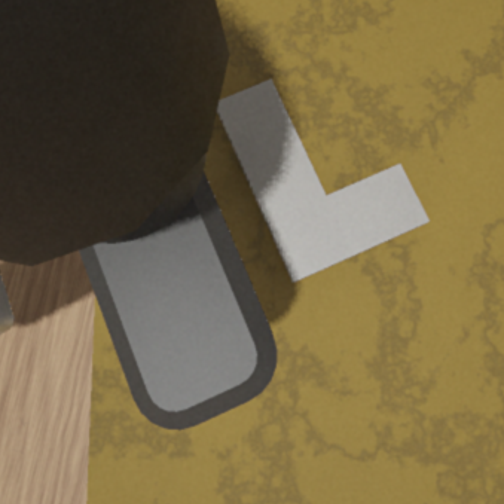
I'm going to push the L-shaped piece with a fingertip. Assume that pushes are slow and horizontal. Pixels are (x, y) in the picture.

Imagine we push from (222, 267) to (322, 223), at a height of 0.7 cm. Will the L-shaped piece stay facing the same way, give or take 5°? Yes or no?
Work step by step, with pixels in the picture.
In the picture, it goes mostly right.
The center of mass is at (308, 188).
The push's line passes below the center of mass.
Pushing right, below the center of mass, turns it counterclockwise.
Answer: No
